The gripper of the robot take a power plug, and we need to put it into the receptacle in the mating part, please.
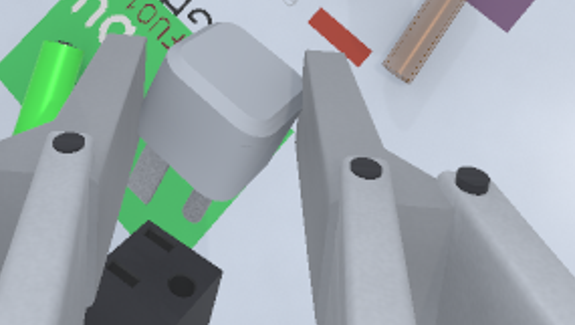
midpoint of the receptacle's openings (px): (160, 268)
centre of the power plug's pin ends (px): (171, 195)
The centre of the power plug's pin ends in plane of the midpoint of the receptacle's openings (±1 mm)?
no
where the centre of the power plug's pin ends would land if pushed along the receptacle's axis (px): (162, 237)
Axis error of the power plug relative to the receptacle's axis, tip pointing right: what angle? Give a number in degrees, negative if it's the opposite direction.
-12
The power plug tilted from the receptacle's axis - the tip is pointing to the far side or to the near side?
far side
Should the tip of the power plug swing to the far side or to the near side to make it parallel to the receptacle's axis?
near side
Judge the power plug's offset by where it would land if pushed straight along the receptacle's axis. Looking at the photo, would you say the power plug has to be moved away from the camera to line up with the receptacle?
No
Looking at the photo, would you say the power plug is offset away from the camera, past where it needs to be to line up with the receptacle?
Yes
